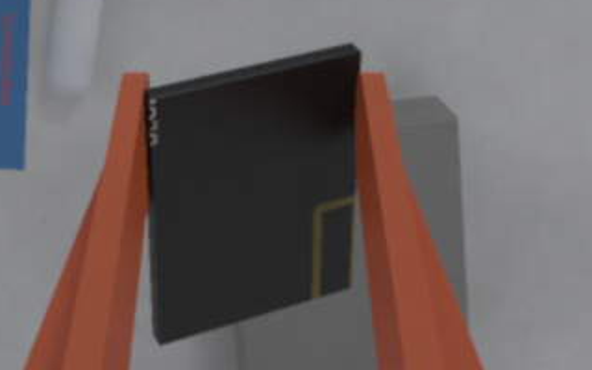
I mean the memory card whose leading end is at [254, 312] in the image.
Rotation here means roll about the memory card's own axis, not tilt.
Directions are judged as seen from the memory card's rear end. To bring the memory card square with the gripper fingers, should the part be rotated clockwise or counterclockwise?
clockwise

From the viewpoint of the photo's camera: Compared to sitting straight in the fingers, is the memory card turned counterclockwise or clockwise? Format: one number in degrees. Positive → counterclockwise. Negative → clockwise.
25

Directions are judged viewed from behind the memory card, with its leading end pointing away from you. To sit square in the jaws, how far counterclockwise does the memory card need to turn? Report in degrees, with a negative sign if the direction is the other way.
-25

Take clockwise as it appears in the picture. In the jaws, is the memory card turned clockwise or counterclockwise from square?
counterclockwise
